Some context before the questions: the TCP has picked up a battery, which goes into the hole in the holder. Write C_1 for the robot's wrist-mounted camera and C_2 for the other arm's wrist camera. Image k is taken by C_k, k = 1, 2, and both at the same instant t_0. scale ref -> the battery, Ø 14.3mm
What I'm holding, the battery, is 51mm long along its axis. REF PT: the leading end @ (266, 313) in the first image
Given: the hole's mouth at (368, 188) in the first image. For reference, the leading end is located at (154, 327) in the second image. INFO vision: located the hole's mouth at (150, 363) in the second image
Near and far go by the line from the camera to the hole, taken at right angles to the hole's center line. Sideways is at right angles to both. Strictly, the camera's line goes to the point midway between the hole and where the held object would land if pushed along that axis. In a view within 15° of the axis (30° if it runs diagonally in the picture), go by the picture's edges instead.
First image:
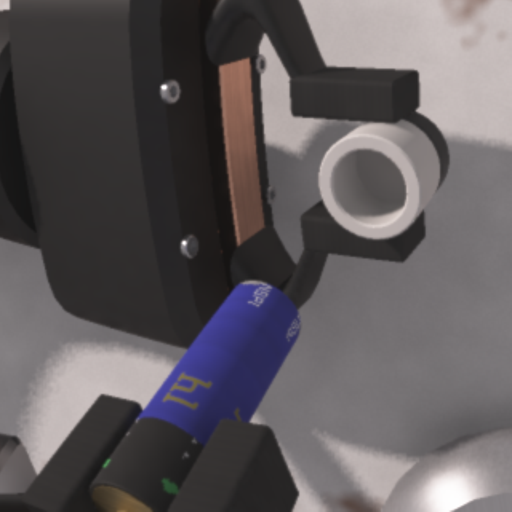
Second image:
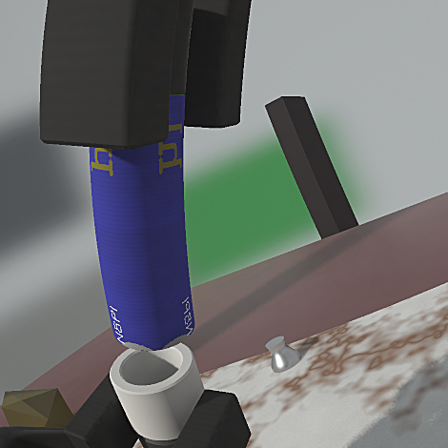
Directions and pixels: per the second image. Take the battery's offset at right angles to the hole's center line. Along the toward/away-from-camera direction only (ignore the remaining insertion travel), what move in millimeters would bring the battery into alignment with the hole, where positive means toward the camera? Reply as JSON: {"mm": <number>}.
{"mm": -23}
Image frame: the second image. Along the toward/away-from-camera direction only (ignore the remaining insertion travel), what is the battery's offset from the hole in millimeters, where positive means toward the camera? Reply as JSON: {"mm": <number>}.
{"mm": 23}
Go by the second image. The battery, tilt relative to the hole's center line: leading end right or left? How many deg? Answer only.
6 deg left
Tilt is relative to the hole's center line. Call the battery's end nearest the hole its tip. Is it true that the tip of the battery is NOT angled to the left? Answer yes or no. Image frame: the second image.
no
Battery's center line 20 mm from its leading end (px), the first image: (219, 383)
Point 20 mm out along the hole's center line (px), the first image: (328, 227)
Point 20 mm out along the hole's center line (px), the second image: (125, 284)
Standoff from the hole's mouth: 21 mm
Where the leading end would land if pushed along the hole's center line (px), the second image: (188, 420)
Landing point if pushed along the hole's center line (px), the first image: (310, 265)
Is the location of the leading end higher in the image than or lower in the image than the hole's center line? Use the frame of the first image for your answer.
Lower
